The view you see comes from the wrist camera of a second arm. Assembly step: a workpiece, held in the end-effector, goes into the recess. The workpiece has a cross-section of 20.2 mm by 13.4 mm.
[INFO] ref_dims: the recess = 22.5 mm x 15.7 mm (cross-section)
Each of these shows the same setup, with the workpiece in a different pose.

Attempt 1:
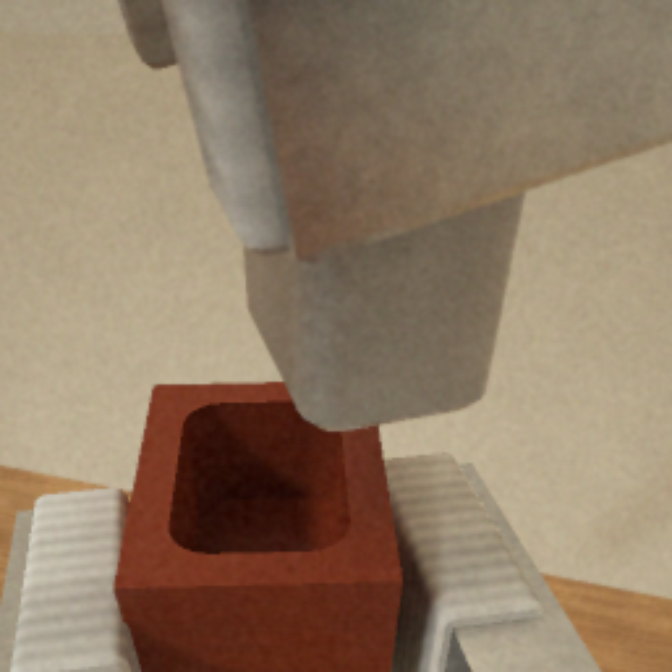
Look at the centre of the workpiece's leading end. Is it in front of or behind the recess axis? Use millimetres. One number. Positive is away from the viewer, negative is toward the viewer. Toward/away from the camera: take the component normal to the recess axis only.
-3.7
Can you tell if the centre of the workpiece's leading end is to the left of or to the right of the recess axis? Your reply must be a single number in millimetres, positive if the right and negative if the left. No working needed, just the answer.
8.2

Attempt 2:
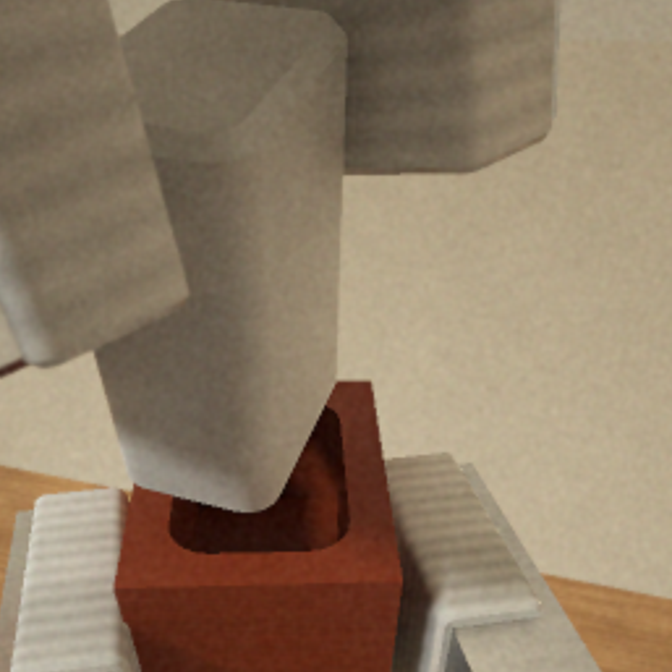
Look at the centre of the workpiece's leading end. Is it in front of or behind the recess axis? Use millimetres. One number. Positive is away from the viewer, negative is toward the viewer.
0.6
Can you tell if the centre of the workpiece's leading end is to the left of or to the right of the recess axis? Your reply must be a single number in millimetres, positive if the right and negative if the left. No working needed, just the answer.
-1.8

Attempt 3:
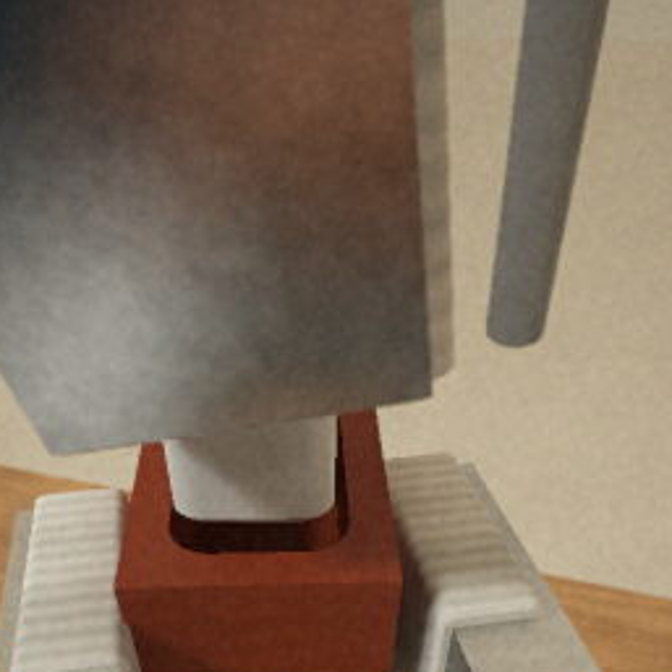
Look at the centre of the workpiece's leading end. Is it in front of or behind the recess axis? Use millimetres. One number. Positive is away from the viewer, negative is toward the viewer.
-0.4

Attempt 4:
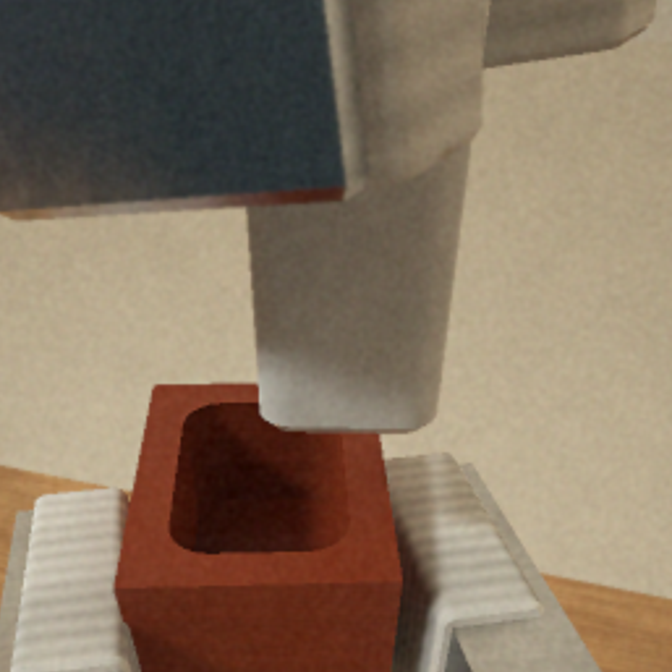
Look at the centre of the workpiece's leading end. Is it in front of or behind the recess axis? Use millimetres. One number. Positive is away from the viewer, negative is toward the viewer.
0.3
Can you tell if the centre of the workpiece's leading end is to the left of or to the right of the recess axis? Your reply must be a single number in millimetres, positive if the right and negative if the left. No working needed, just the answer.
8.0

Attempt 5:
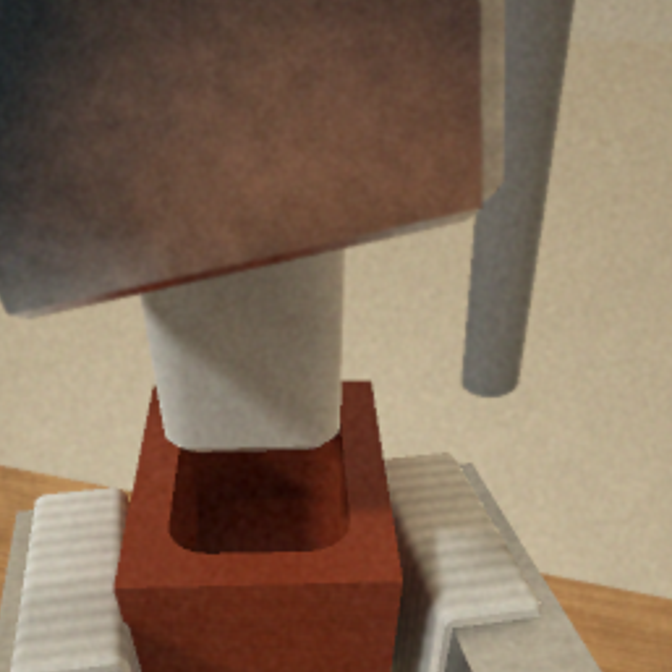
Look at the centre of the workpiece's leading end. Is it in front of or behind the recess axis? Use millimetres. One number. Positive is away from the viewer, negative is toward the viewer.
0.0
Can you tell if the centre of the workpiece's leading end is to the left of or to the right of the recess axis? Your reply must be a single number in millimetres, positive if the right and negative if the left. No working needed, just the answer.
0.0

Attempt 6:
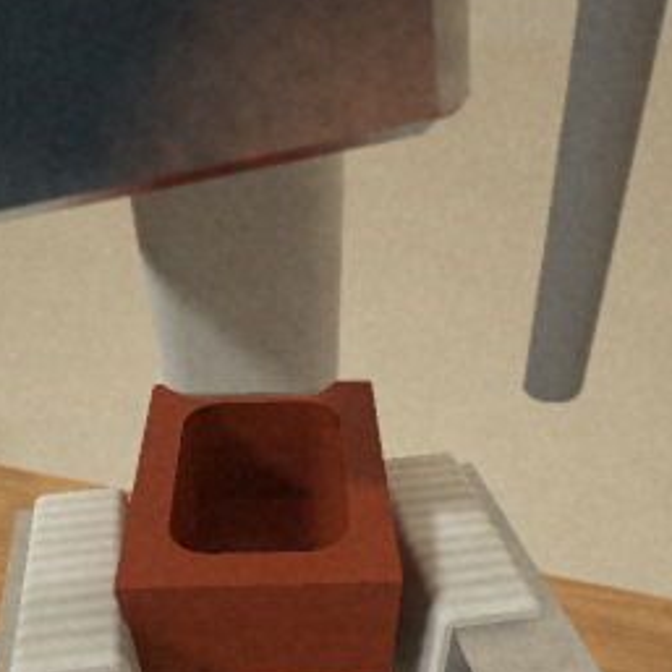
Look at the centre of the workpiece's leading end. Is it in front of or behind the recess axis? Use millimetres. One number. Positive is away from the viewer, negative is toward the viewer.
2.4
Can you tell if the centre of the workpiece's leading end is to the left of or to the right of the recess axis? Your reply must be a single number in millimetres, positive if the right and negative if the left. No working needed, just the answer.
0.2

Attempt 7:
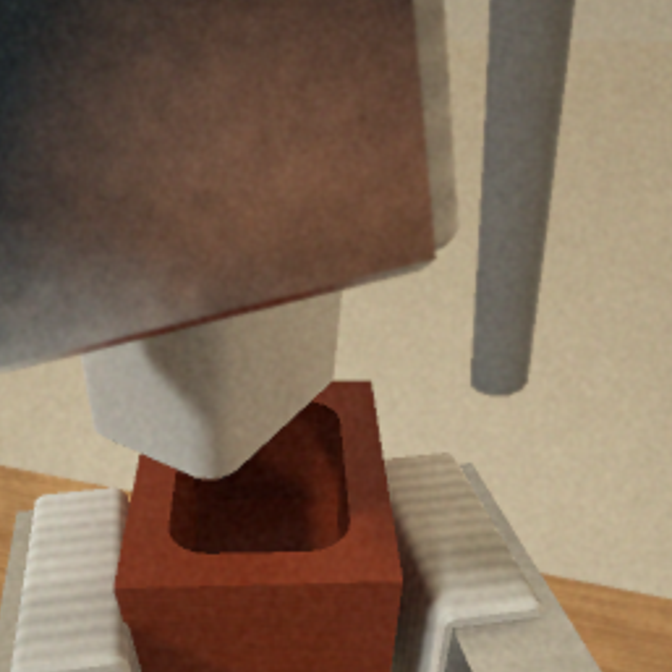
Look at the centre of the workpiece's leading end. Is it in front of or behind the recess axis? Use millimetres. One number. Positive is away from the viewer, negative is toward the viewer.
0.5
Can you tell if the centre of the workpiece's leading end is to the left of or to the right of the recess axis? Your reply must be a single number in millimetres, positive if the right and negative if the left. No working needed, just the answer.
-3.1

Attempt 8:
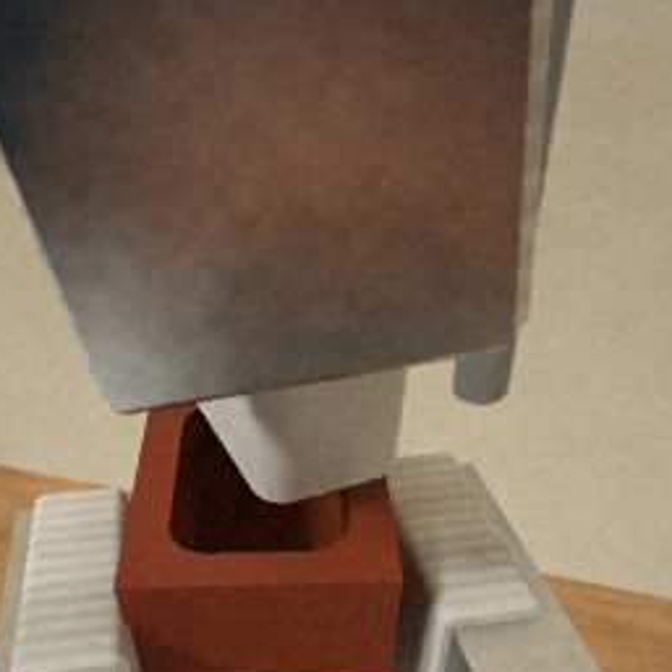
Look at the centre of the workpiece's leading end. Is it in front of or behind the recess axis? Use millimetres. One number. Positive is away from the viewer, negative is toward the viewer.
3.0
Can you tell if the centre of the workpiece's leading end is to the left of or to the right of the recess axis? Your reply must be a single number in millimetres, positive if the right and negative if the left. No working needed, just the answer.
2.9
